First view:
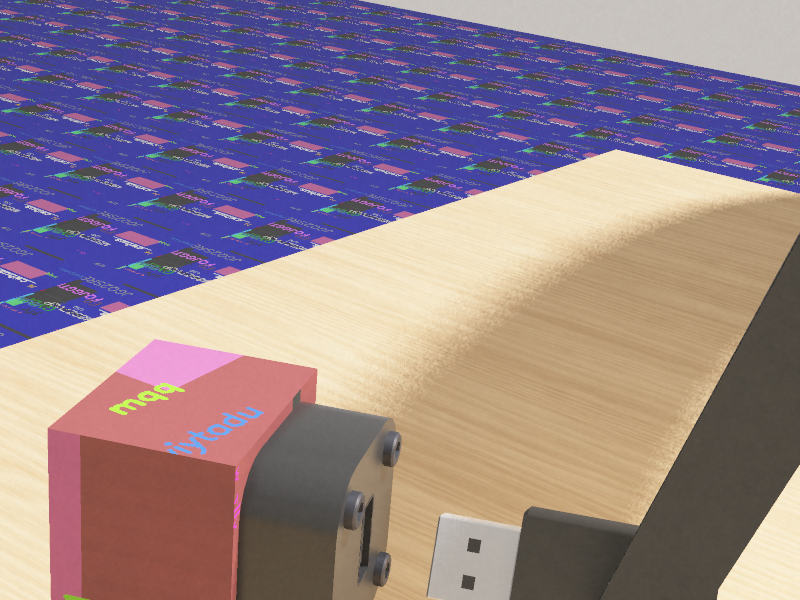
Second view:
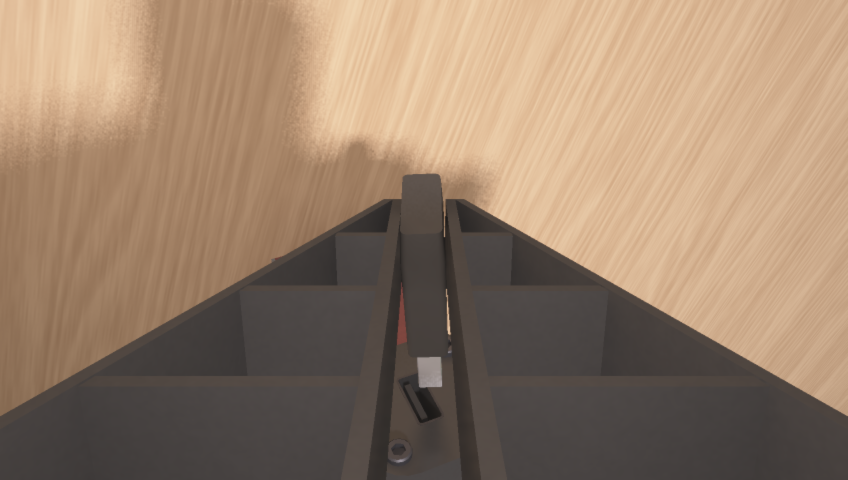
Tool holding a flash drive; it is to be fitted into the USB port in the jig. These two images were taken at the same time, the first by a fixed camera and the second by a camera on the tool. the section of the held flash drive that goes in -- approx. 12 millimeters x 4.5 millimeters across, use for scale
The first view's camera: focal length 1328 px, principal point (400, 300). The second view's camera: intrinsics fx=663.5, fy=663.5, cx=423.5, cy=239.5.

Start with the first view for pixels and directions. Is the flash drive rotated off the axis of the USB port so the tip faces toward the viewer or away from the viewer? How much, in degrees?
1 deg toward
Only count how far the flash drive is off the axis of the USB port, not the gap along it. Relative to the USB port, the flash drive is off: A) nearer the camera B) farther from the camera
A
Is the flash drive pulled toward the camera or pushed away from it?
pulled
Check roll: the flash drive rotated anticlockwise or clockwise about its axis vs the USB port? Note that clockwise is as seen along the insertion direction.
Clockwise
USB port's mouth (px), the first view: (365, 540)
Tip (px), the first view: (434, 554)
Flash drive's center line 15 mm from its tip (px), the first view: (537, 574)
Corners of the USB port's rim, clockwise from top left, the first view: (373, 495), (367, 567), (358, 584), (363, 511)
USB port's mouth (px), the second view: (419, 397)
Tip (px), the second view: (430, 363)
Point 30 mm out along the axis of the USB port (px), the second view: (416, 293)
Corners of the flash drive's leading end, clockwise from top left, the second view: (419, 341), (441, 341), (442, 387), (419, 388)
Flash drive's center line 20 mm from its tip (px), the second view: (426, 291)
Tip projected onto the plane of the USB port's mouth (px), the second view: (430, 398)
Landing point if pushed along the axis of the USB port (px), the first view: (362, 539)
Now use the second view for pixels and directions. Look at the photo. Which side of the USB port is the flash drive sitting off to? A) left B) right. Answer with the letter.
B
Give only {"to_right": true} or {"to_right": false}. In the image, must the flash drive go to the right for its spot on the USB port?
{"to_right": false}
